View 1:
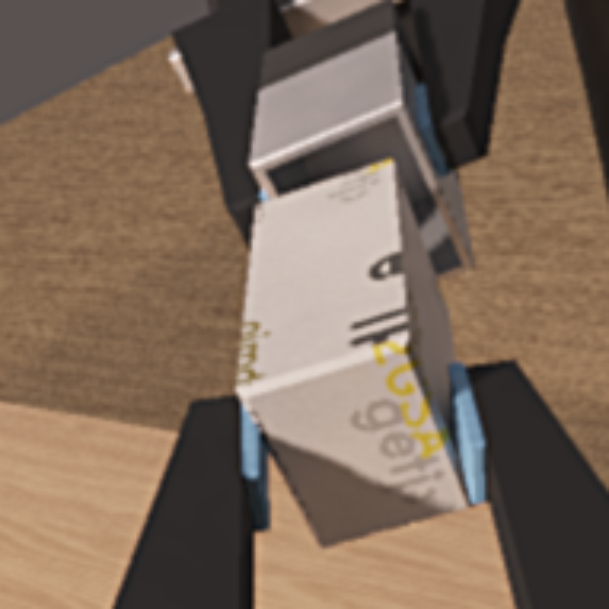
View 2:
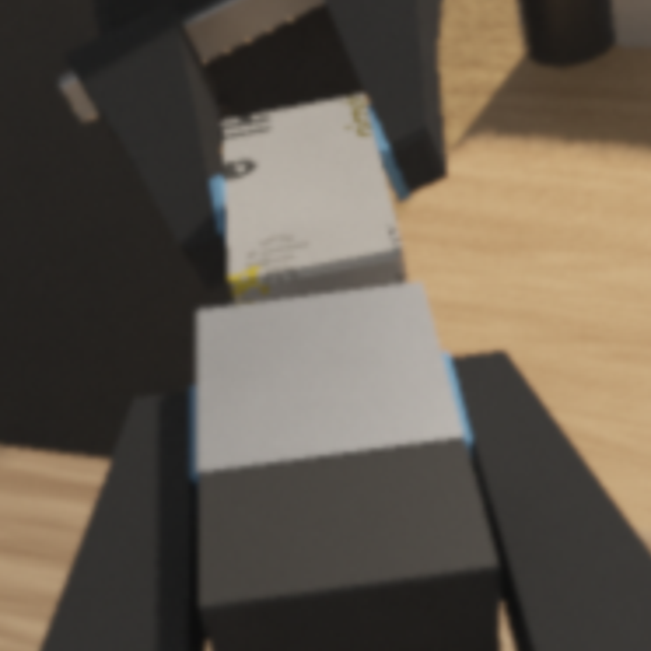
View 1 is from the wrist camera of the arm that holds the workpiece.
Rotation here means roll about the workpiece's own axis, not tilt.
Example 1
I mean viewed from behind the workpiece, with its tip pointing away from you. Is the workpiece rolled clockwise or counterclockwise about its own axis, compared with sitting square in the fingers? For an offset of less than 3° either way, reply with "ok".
counterclockwise

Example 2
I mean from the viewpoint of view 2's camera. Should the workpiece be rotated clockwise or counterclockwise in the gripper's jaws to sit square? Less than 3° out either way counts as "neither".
counterclockwise

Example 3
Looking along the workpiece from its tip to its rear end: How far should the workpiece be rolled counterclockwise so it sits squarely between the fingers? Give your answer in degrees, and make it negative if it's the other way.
14

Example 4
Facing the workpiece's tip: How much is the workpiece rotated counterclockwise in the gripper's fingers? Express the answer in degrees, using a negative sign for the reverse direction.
-14
